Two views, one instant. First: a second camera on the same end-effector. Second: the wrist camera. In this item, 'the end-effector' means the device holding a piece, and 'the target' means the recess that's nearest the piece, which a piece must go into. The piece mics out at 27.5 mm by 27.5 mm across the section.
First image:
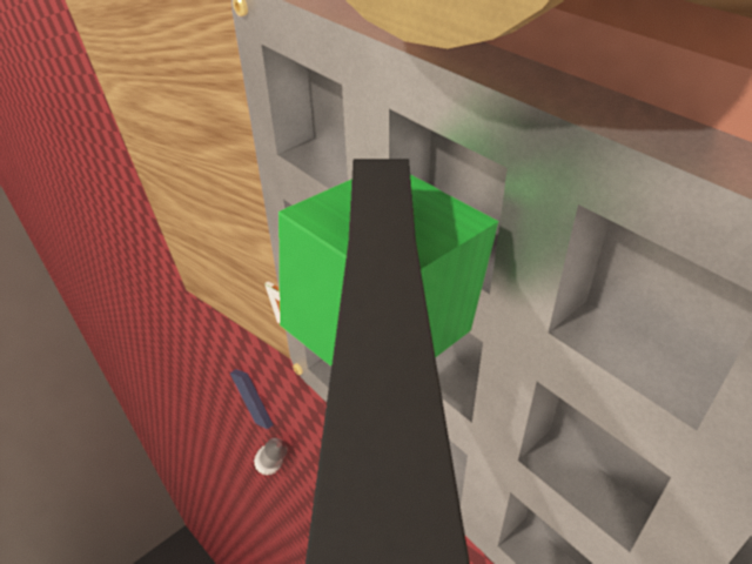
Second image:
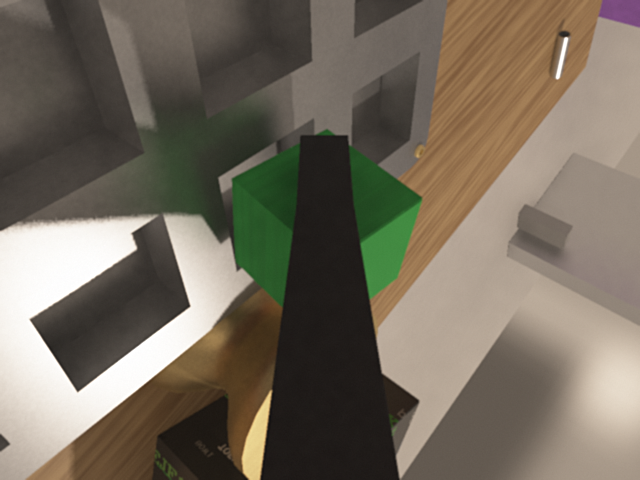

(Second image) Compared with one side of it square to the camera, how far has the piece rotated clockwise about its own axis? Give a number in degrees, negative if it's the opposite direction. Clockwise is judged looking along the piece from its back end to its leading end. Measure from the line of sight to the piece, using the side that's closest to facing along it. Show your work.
Across its leading end, its midline runs from (232, 222) to (320, 172)
Square to the camera, that would run from (241, 240) to (316, 151)
So it's rolled about 35° clockwise
Answer: +35
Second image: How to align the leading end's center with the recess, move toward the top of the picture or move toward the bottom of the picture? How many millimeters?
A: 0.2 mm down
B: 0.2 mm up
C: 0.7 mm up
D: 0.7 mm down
D
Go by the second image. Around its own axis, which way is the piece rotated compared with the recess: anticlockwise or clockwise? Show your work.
Across its leading end, its midline runs from (232, 222) to (320, 172)
Matched to the recess, that would run from (232, 223) to (321, 171)
So it's rolled about 2° clockwise
Answer: Clockwise
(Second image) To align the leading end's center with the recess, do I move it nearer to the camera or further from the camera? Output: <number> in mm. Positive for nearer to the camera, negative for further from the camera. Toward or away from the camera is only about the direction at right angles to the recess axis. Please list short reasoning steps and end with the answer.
The second image: leading end at (279, 196), recess at (274, 196)
The first image: leading end at (431, 246), recess at (439, 202)
Let g be the gap along the axis, d the offset away from the second image's camera, and s the offset downward in the second image
s ≈ -0.7 mm
In the second image it looks 0.9 mm out along the axis: 0.82 g + 0.58 d = 0.9
In the first image it looks 7.0 mm across the axis (down is positive): -0.99 d + 0.15 s = 7.0
Solving: g = 6.2 mm, d = -7.2 mm
Answer: -7.2
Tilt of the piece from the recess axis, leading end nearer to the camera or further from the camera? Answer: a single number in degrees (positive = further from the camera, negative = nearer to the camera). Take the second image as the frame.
-2
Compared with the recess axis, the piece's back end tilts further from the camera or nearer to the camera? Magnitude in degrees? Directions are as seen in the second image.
Further, 2°
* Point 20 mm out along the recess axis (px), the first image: (368, 244)
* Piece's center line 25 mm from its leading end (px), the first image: (345, 298)
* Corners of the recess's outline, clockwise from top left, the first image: (388, 108), (507, 168), (489, 294), (389, 228)
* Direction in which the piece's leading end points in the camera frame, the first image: [0.68, -0.41, 0.60]
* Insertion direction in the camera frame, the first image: [0.74, -0.46, 0.48]
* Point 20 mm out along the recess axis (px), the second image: (333, 232)
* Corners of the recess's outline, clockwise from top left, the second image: (218, 177), (314, 117), (317, 210), (236, 272)
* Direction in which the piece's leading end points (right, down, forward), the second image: [-0.68, -0.59, 0.43]
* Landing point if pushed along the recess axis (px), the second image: (261, 185)
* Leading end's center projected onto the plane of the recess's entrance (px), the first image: (451, 234)
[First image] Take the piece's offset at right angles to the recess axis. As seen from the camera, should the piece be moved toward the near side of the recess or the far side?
near
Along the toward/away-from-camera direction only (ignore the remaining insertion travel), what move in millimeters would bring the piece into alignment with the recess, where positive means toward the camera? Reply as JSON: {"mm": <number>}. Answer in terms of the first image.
{"mm": 2.0}
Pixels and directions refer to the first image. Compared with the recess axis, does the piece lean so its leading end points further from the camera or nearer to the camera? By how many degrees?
Further, 8°
